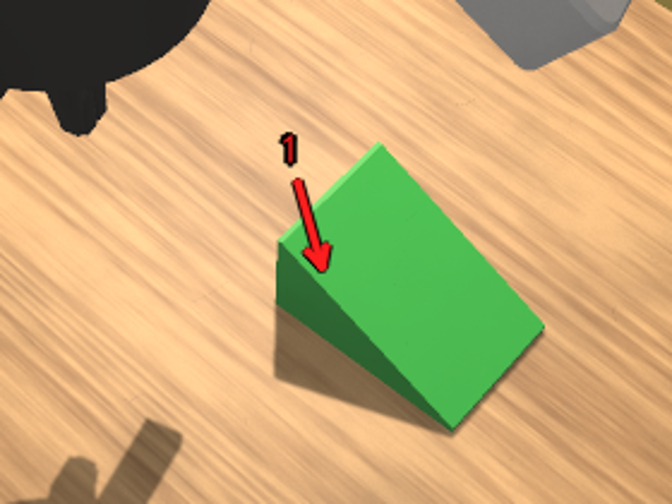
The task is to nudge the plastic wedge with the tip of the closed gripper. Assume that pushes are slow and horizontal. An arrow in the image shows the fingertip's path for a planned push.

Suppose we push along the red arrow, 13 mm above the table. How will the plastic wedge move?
It slides, and turns counterclockwise by about 20° (seen from above).
